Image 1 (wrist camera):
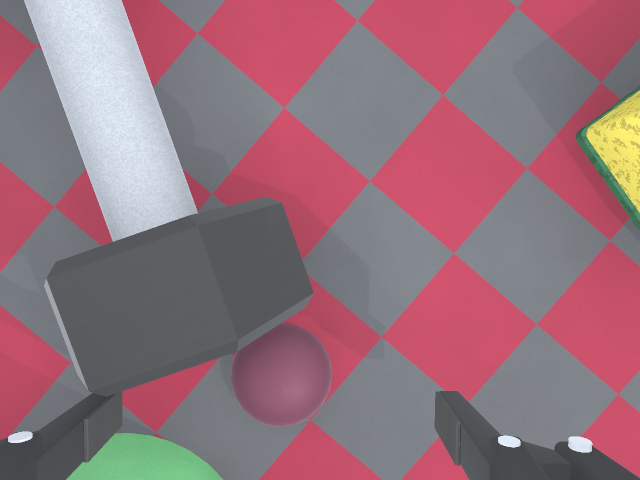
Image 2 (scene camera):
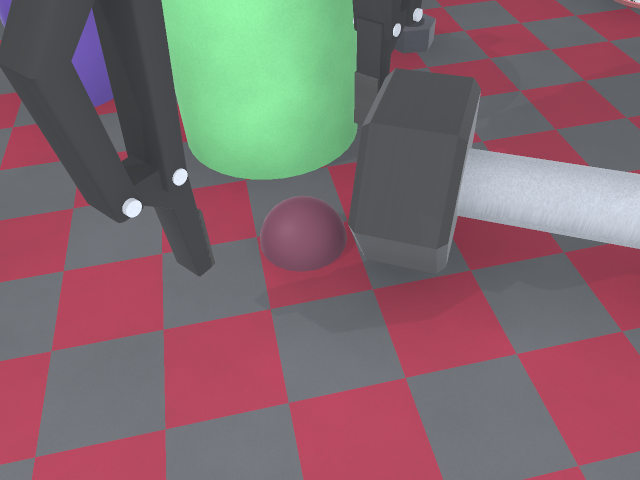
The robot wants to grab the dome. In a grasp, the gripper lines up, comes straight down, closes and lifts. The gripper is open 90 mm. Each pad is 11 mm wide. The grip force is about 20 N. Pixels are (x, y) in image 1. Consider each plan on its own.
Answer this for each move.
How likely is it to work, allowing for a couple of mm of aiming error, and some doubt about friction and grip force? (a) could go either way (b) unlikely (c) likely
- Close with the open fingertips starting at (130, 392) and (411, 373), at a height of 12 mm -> b
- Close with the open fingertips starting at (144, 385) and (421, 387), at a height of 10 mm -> a
